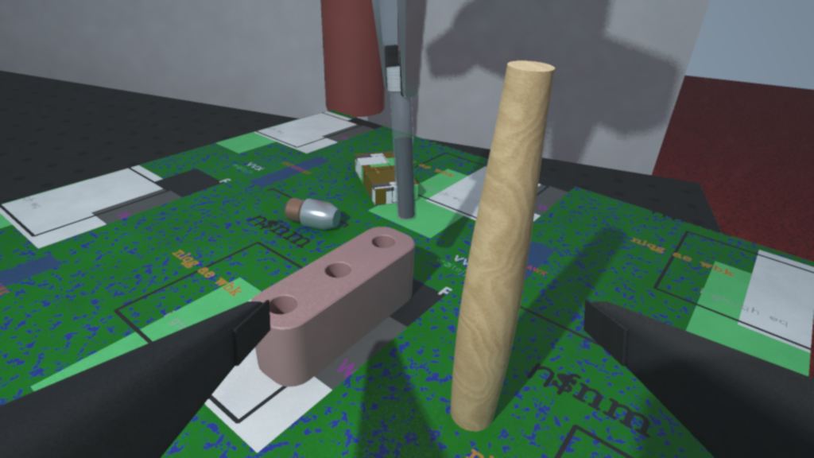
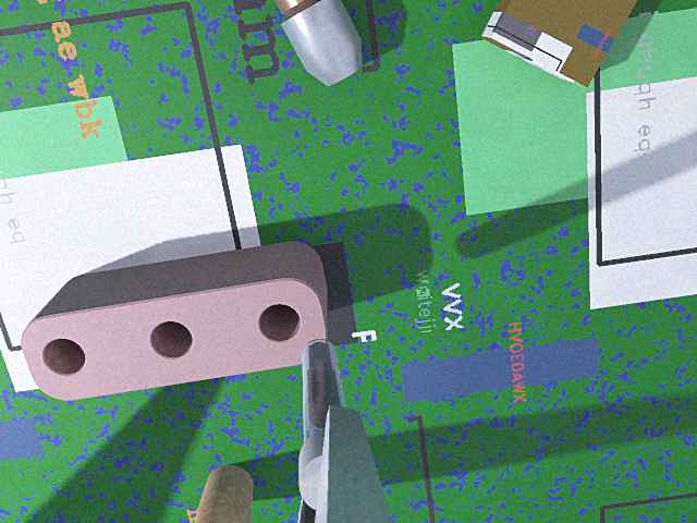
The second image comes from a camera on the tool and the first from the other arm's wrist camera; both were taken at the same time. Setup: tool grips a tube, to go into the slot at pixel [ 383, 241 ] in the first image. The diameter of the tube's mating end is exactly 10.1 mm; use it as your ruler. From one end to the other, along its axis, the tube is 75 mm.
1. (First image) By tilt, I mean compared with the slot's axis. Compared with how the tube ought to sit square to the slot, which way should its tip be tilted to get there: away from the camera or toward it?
Away from the camera
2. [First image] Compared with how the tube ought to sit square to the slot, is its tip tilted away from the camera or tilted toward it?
Toward it
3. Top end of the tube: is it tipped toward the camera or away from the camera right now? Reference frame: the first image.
away
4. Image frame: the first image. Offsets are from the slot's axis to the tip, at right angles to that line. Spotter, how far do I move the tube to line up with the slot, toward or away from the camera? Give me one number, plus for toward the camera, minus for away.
+4.9 mm
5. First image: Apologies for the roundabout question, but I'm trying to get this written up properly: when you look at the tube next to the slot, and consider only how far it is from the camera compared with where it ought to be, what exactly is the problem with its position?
It's too far from the camera
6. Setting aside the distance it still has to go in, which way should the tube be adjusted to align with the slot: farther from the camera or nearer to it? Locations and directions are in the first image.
Nearer
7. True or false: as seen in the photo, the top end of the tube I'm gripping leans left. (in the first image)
True
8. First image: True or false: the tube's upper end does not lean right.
true
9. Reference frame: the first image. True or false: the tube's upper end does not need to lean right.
false
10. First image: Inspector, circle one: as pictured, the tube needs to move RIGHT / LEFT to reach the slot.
Left
